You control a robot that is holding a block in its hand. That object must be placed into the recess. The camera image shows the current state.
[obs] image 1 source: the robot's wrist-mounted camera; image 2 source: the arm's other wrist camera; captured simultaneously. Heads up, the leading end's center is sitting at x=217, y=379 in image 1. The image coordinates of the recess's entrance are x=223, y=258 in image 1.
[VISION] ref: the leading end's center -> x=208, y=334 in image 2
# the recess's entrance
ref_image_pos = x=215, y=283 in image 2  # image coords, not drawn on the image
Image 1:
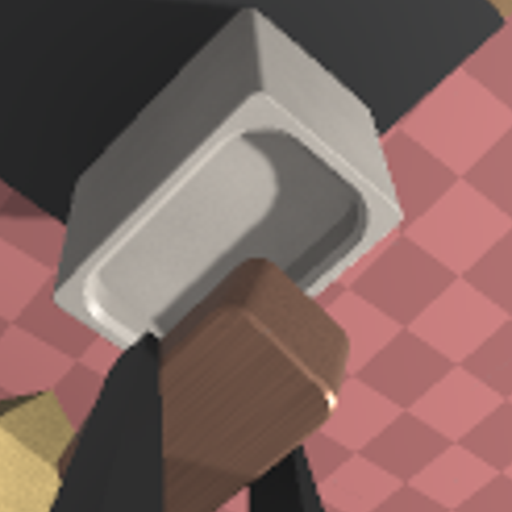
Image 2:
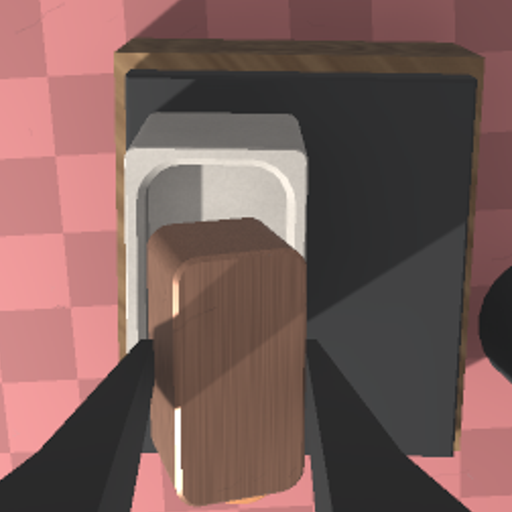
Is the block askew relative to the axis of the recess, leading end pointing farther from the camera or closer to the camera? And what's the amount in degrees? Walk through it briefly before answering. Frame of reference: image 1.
Leading end at x=217, y=379
20 mm back along its center line: x=187, y=440
If it were straight, that would be at x=218, y=465
The difference has a component of 21.0 px closer to the camera
At about 4.95 px/mm, that's 21.0 / 4.95 = 4.2 mm
Its rear end leans asin(4.2 / 20) = 12° that way, so its leading end points farther from the camera
Answer: farther, 12°
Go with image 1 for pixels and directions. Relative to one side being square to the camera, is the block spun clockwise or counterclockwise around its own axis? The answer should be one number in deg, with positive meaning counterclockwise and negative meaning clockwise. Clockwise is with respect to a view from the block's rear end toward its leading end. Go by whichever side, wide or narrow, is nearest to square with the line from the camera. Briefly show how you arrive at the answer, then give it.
Across its leading end, its midline runs from x=170, y=335 to x=263, y=422
Square to the camera, that would run from x=159, y=350 to x=275, y=407
So it's rolled about 20° clockwise
Answer: -20
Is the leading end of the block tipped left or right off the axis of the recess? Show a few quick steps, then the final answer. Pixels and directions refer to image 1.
Leading end at x=217, y=379
20 mm back along its center line: x=187, y=440
If it were straight, that would be at x=218, y=465
The difference has a component of 30.5 px left
At about 6.85 px/mm, that's 30.5 / 6.85 = 4.5 mm
Its rear end leans asin(4.5 / 20) = 13° that way, so its leading end points right
Answer: right
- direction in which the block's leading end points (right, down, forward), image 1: [0.23, -0.42, 0.88]
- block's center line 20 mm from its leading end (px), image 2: x=242, y=380
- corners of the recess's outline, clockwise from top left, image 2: x=143, y=165, x=288, y=167, x=283, y=394, x=145, y=392
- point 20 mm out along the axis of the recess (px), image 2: x=211, y=316
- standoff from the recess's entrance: 33.6 mm
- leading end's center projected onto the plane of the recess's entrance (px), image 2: x=215, y=274
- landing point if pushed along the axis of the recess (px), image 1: x=216, y=264
